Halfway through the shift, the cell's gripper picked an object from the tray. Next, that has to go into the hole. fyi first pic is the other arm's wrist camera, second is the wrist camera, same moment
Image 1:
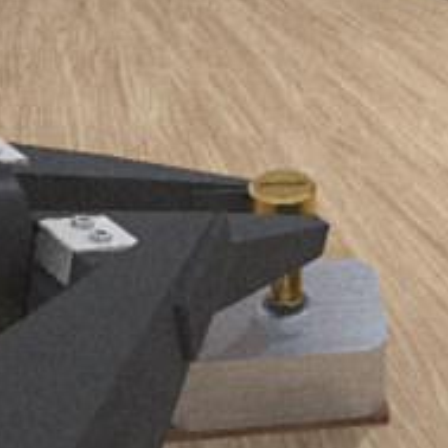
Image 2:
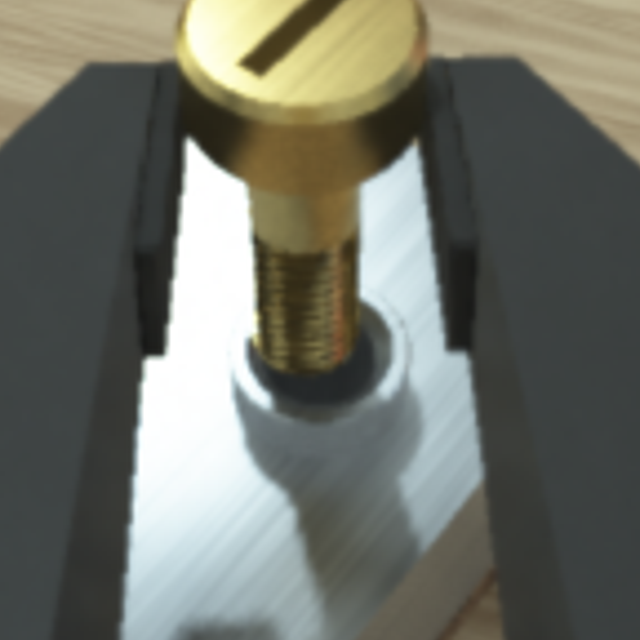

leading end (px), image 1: (286, 297)
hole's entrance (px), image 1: (286, 301)
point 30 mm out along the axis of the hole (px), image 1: (283, 232)
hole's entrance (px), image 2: (319, 347)
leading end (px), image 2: (305, 334)
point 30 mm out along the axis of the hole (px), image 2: (317, 168)
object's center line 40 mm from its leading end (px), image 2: (302, 81)
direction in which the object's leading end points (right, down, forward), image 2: [0.00, 0.69, 0.73]
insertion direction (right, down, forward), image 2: [0.01, 0.69, 0.73]
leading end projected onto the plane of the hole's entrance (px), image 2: (305, 336)
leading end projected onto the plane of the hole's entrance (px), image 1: (286, 298)
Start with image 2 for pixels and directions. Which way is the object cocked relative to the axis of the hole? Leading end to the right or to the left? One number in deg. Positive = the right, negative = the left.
0
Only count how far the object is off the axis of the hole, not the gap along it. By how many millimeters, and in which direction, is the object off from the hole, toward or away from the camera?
1.5 mm away from the camera
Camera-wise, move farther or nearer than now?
Nearer
